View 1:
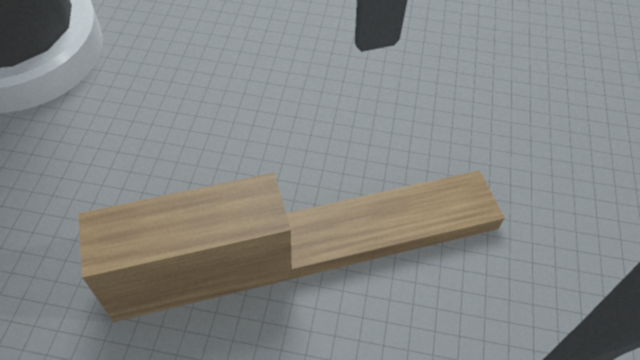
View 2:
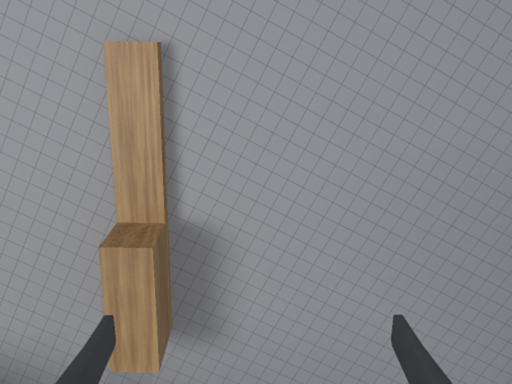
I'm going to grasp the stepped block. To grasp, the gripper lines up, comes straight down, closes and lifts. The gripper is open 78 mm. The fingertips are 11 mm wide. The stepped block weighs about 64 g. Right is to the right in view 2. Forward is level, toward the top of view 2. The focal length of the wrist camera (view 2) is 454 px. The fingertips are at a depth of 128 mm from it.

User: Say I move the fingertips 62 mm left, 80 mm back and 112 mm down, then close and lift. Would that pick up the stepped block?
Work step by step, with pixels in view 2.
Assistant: Open fingertips: [76, 332] and [213, 331]
Their height above the table: 24 mm
Way in: clear.
The fingers overlap it by 18 mm from their tips.
Width at the pads: 26 mm
Once gripped, the pads press on it head-on.
Weight: about 64 g
Center of mass: [139, 257], 44 mm horizontally from the middle of where it's gripped
The pads can hold that.
Answer: Yes.

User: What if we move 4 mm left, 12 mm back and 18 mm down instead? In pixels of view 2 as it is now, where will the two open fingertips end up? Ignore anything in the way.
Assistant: [121, 325] and [360, 325]

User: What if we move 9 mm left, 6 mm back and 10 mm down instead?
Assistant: [96, 324] and [351, 323]

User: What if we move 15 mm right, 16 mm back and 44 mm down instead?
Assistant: [190, 296] and [393, 295]

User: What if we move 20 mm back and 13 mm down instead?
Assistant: [133, 355] and [374, 355]
